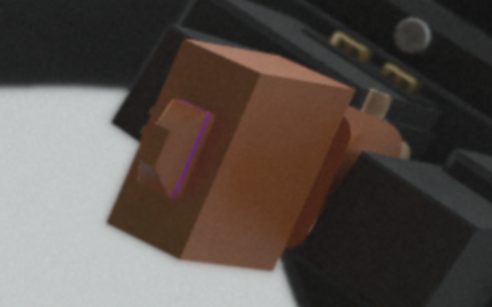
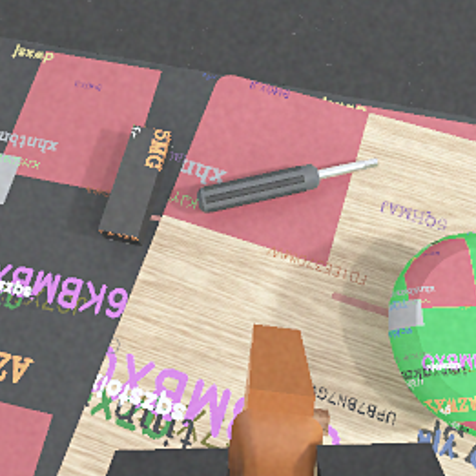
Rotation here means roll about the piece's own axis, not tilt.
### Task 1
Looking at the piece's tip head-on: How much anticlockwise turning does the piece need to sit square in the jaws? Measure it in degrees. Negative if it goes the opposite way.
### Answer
-9
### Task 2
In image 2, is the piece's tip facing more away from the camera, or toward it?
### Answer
away
